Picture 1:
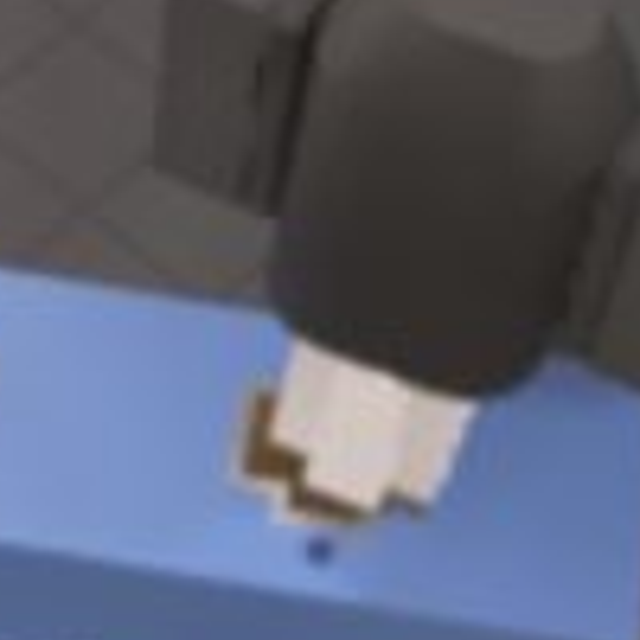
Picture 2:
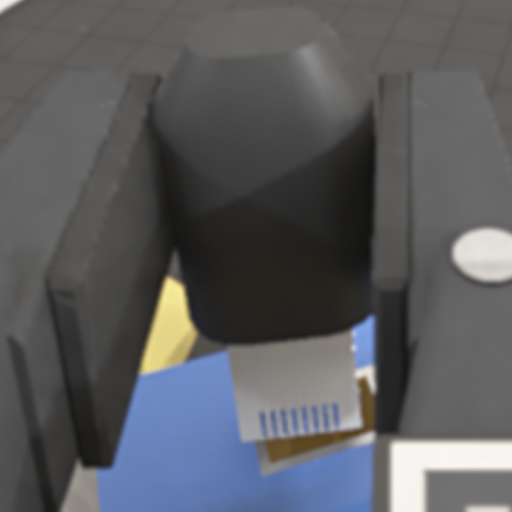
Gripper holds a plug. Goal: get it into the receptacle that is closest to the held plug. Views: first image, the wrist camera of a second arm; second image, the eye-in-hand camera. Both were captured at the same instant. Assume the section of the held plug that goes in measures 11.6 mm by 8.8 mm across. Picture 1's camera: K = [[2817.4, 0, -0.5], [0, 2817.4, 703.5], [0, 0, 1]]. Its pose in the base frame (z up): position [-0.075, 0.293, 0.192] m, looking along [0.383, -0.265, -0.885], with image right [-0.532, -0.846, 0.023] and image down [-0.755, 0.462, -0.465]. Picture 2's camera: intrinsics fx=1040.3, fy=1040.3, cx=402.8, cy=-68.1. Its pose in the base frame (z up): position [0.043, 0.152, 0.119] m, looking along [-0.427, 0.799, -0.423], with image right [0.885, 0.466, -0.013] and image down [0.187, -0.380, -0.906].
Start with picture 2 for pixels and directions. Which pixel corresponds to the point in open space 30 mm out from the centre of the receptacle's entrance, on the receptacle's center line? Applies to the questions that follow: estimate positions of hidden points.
(304, 179)
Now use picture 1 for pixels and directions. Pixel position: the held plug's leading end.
(366, 436)
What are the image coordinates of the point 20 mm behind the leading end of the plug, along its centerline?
(421, 259)
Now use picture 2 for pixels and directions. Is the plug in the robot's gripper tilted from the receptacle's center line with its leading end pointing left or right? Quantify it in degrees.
2 deg right
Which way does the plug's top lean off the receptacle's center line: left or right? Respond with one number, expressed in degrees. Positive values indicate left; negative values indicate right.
2
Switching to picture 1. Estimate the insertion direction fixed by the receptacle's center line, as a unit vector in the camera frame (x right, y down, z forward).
[-0.02, 0.47, 0.88]
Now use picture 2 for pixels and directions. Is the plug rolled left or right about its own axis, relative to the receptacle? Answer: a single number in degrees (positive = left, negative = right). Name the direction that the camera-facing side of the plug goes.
13
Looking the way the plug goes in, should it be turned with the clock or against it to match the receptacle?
Against it
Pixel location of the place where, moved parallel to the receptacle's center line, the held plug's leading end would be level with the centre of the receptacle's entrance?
(302, 422)
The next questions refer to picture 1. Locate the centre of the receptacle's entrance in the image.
(335, 448)
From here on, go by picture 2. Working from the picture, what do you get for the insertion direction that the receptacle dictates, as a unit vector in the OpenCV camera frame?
[0.01, 0.91, 0.42]
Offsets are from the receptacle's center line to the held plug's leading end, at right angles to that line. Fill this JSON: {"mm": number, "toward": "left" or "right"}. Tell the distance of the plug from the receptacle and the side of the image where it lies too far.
{"mm": 1.8, "toward": "left"}
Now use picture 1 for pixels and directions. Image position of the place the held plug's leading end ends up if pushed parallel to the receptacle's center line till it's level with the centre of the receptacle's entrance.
(362, 453)
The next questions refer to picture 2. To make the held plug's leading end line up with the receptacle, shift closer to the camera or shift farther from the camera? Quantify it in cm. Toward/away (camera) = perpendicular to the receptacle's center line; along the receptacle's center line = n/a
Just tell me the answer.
0.03 cm farther
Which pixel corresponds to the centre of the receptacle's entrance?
(320, 417)
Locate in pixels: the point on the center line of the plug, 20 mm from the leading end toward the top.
(282, 254)
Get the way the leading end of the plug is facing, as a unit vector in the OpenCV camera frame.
[0.04, 0.90, 0.43]
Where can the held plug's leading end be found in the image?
(301, 407)
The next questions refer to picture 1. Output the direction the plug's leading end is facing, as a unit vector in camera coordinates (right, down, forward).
[-0.05, 0.46, 0.89]
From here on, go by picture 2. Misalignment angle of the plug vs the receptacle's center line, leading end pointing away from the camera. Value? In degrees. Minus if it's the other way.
0
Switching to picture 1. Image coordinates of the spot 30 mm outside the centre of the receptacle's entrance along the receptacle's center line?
(400, 171)
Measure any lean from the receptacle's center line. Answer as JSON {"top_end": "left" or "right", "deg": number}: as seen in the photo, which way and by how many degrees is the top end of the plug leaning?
{"top_end": "right", "deg": 2}
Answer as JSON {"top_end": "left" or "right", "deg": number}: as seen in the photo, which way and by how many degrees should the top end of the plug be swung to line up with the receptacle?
{"top_end": "left", "deg": 2}
